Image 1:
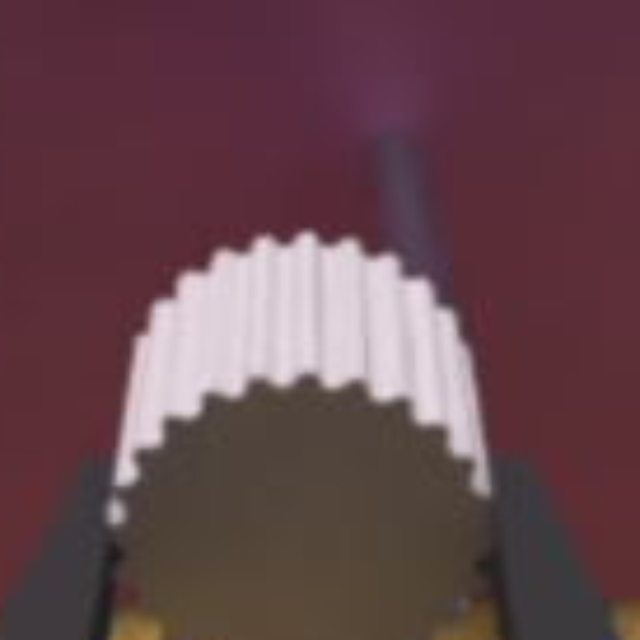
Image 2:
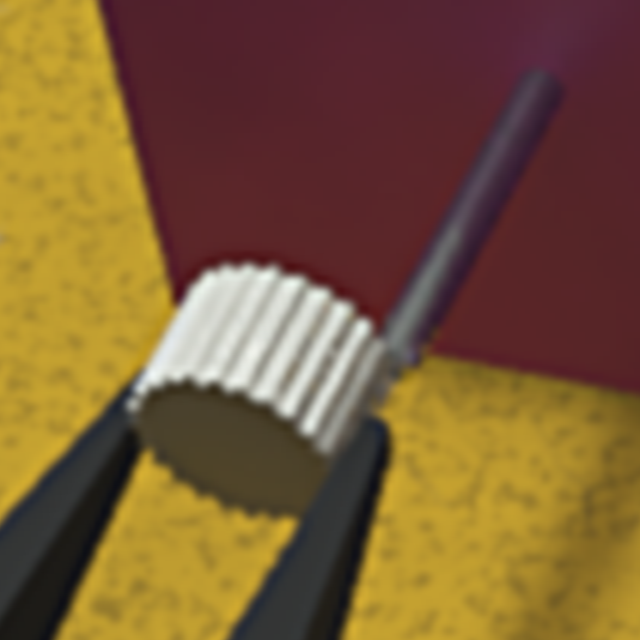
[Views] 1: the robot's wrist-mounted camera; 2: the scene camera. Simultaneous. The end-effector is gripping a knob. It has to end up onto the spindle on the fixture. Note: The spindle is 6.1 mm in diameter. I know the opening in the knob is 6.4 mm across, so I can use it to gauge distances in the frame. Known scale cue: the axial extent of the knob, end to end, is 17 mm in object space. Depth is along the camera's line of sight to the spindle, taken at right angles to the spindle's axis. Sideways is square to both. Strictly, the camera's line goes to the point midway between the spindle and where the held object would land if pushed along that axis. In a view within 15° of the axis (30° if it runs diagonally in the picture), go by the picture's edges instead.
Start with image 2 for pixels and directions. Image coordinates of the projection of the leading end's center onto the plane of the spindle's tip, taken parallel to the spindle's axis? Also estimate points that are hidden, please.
x=295, y=333
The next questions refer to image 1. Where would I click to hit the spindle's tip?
x=441, y=420
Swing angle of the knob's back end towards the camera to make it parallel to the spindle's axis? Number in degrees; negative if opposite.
+3.8
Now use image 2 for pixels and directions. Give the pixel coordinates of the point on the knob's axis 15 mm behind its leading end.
x=239, y=436
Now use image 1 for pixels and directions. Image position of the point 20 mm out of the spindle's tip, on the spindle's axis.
x=471, y=589
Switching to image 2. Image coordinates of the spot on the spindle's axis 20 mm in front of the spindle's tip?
x=319, y=494
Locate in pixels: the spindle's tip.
x=386, y=372
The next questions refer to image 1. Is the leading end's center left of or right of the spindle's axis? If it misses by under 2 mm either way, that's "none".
left
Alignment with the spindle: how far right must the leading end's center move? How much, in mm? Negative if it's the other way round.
+10
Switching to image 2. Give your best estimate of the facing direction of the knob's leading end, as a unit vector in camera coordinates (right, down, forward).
[0.32, -0.74, 0.59]
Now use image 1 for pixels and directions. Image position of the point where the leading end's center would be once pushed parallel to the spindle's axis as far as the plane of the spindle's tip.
x=301, y=377
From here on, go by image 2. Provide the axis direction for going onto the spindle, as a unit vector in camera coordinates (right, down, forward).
[0.30, -0.70, 0.65]
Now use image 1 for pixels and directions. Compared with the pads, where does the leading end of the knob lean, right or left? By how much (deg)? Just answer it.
0.0°
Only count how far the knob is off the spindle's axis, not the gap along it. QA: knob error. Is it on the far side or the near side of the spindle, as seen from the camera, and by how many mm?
Near side, 5 mm
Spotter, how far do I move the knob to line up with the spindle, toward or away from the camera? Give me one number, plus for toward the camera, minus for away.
-5 mm
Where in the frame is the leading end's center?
x=301, y=384
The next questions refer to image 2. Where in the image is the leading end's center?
x=291, y=340
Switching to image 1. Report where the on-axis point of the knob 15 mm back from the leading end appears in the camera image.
x=301, y=517
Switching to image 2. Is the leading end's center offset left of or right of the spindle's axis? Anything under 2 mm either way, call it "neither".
left
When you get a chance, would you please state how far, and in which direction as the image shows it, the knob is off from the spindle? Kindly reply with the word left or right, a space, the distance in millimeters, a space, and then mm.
left 11 mm
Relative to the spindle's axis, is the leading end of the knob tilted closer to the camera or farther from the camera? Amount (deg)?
closer, 4.1°
